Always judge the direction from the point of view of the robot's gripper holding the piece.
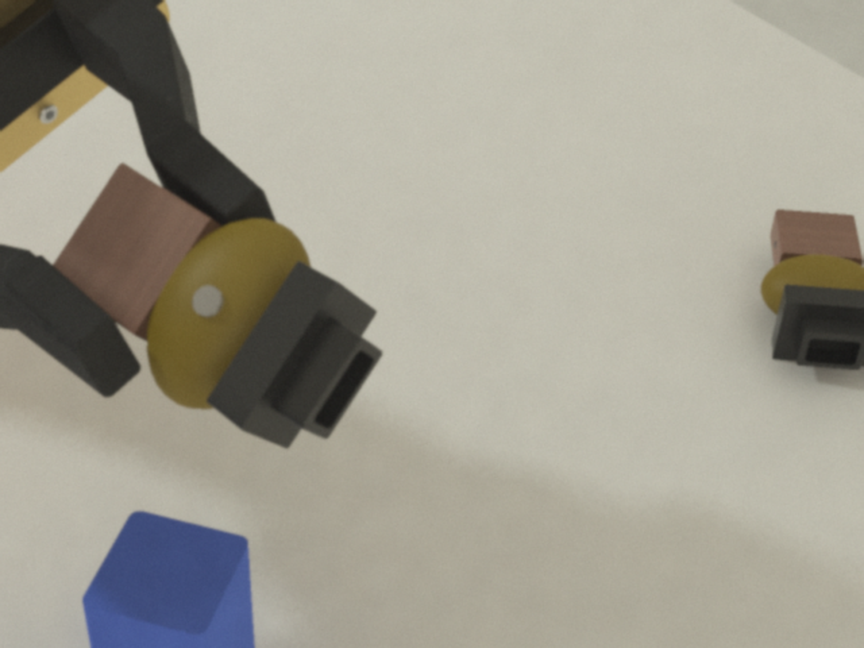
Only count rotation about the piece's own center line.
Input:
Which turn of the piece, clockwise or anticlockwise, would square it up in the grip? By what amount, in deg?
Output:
anticlockwise, 18.6 degrees
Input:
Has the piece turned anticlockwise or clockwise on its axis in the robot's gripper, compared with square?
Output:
clockwise
